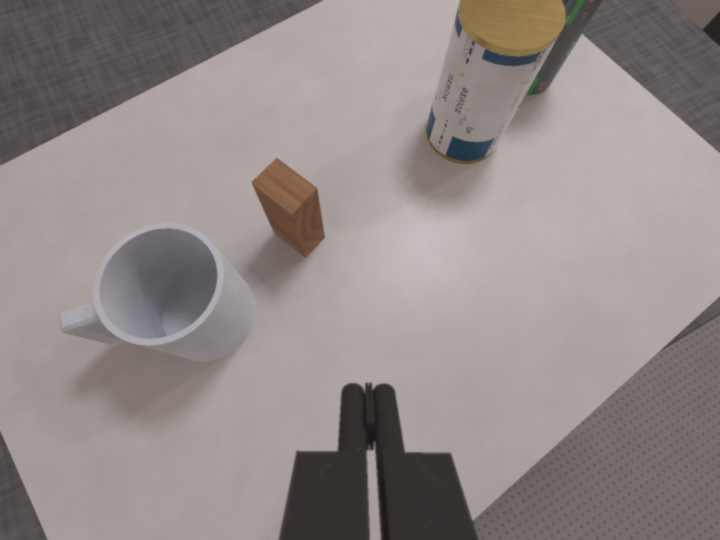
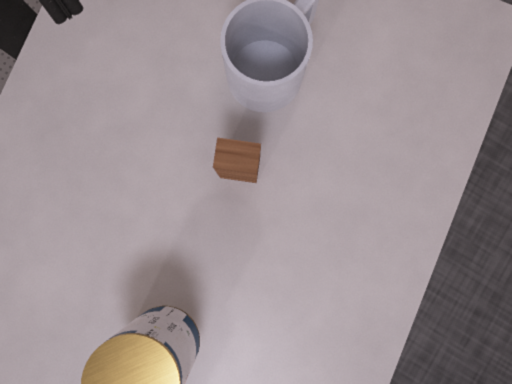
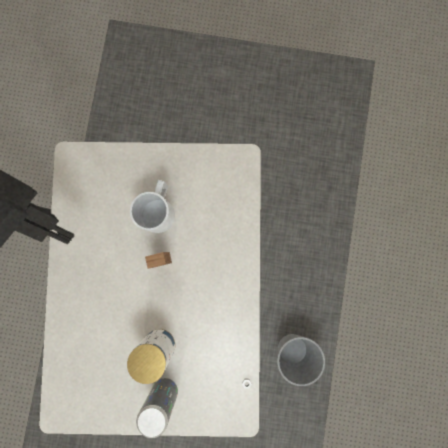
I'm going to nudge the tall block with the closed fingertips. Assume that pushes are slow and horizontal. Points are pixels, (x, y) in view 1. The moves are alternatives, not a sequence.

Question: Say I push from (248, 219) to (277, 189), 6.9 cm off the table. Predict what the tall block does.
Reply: It starts to tip over.

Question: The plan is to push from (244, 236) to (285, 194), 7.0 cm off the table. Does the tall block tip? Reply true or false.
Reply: true
